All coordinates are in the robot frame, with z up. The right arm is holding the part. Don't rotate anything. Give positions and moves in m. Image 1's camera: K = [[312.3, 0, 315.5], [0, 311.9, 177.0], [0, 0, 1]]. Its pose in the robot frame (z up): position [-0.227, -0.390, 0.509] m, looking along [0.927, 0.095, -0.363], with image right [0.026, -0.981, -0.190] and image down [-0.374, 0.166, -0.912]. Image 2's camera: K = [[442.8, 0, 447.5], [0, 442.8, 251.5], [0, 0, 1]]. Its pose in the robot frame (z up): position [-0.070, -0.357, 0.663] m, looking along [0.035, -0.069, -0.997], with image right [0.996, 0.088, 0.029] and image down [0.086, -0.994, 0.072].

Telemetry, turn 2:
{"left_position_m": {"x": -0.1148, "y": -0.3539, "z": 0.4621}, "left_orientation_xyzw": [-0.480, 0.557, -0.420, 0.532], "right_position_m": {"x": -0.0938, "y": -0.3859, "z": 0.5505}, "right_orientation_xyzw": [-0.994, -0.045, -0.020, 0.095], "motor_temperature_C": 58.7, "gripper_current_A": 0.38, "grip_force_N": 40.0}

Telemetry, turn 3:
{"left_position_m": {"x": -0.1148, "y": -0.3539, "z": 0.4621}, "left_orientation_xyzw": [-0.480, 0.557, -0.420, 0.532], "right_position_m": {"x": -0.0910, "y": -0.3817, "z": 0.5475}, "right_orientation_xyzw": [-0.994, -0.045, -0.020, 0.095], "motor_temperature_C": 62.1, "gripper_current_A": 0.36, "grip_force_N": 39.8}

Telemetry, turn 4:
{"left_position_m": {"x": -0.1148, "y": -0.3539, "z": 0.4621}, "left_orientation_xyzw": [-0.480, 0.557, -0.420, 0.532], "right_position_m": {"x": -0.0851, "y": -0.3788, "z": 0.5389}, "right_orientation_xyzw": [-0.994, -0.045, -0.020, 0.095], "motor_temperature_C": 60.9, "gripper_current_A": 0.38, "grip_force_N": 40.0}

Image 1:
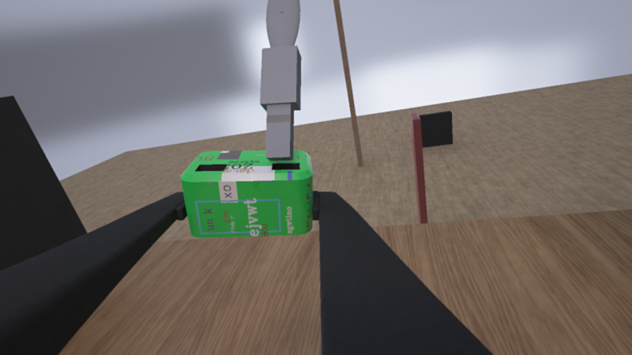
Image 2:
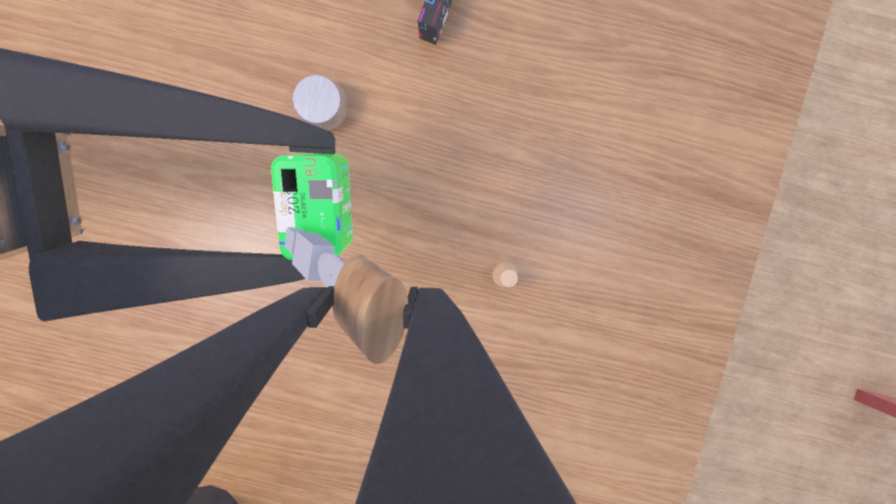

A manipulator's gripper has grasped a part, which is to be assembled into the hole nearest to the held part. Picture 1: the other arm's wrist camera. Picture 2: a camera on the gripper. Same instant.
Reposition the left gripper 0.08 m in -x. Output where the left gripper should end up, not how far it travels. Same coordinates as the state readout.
{"x": -0.1948, "y": -0.3539, "z": 0.4621}

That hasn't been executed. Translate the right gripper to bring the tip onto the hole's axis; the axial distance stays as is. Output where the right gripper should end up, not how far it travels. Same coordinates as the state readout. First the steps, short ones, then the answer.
Now at {"x": -0.0851, "y": -0.3788, "z": 0.5389}
Move by {"x": 0.0002, "y": -0.0020, "z": -0.0004}
x: -0.0851 + 0.0002 = -0.0849
y: -0.3788 - 0.0020 = -0.3808
z: 0.5389 - 0.0004 = 0.5385
So: {"x": -0.0849, "y": -0.3808, "z": 0.5385}

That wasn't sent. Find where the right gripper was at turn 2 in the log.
{"x": -0.0938, "y": -0.3859, "z": 0.5505}
